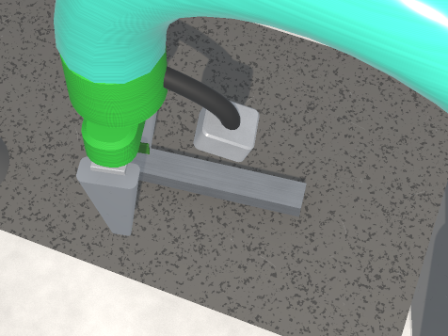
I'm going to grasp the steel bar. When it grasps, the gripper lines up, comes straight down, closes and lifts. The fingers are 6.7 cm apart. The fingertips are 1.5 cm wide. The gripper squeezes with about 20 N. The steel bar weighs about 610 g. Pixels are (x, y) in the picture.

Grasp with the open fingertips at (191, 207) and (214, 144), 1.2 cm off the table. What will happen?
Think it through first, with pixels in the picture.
Way in: clear.
The fingers overlap it by 0.4 cm from their tips.
Width at the pads: 2.6 cm
Once gripped, the pads press on it head-on.
Weight: about 610 g
Center of mass: (201, 176), 0.2 cm horizontally from the middle of where it's gripped
The pads can hold that.
Answer: It's held firmly, and lifts cleanly.
